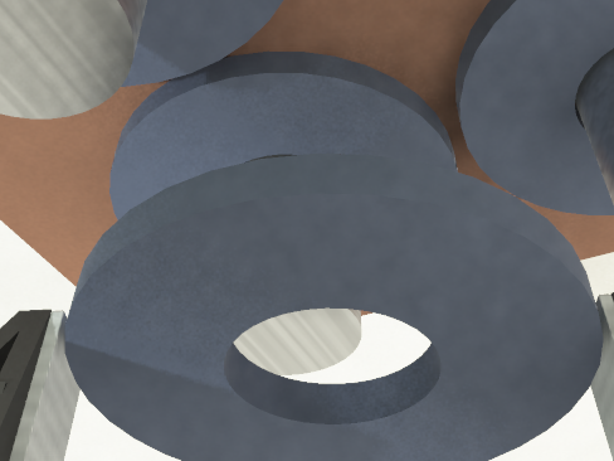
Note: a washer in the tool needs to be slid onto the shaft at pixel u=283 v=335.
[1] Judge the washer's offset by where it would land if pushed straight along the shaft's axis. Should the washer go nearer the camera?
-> No
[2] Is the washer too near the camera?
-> Yes
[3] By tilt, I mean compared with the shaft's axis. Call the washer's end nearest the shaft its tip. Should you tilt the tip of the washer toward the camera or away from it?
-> toward
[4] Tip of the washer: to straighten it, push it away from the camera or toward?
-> Toward
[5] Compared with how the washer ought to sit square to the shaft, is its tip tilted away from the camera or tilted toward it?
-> Away from the camera
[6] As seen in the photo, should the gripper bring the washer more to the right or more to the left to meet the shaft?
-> It should bring it more to the left.
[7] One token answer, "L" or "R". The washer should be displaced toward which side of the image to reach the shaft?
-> L
